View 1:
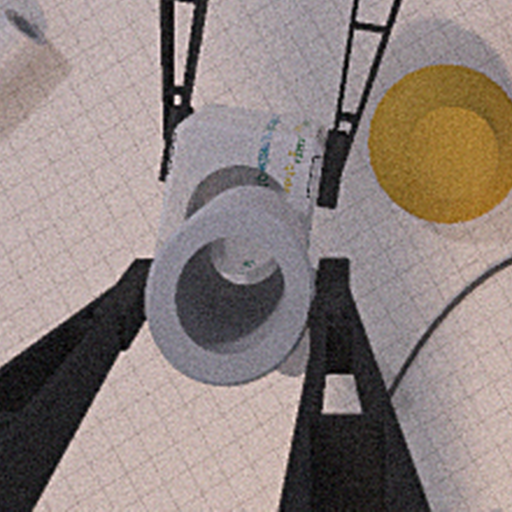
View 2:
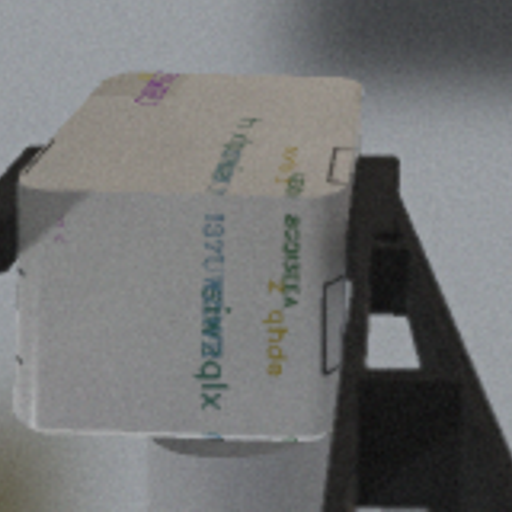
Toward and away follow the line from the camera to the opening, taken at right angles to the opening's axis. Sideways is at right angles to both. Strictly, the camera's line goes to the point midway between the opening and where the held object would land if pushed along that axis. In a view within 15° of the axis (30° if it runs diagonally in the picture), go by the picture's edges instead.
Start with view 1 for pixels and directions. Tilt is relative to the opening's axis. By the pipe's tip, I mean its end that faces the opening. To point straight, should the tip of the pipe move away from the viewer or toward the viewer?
toward

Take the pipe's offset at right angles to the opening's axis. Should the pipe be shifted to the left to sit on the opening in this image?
Yes

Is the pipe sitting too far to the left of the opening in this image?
No
